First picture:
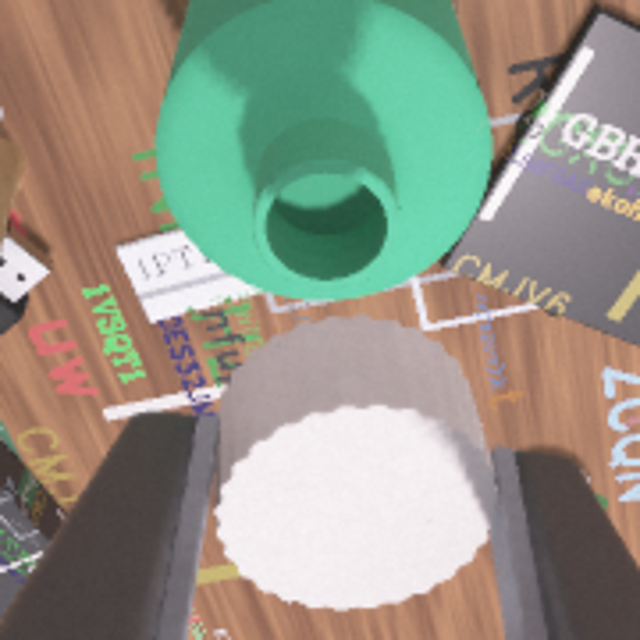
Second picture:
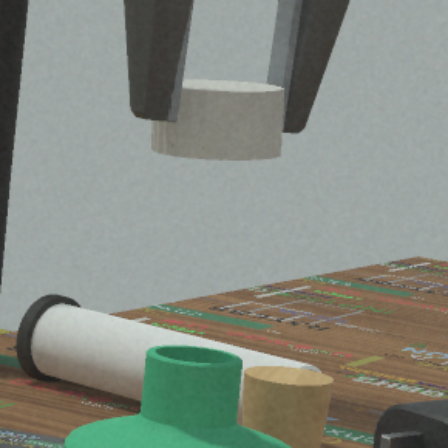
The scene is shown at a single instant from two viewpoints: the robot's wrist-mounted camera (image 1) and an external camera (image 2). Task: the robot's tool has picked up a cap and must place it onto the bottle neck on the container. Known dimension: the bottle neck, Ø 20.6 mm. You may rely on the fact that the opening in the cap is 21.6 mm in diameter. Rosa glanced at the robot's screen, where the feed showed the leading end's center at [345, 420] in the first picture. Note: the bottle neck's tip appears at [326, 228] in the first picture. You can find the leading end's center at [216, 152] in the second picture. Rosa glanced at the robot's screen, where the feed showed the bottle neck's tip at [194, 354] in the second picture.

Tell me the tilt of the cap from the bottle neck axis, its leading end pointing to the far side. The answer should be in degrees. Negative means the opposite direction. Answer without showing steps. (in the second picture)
+2
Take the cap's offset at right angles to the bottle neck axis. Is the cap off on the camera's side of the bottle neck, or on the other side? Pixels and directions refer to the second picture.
the camera's side
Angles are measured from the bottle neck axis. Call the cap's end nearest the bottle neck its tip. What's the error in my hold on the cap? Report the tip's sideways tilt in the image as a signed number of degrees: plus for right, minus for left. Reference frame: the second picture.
3°
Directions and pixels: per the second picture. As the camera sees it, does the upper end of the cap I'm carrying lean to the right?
No
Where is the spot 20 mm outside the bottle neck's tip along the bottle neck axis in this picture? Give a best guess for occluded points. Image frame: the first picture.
[328, 308]
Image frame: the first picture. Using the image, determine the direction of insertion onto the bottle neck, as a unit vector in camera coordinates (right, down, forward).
[-0.04, -0.56, 0.83]
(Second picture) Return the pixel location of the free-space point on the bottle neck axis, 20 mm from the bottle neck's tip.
[204, 261]
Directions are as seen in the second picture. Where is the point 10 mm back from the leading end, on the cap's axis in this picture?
[218, 103]
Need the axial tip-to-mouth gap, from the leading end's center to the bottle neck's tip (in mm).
43.4
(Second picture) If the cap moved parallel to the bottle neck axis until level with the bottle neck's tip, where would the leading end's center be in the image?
[195, 356]
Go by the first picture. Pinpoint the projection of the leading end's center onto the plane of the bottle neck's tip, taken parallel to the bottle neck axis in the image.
[336, 219]
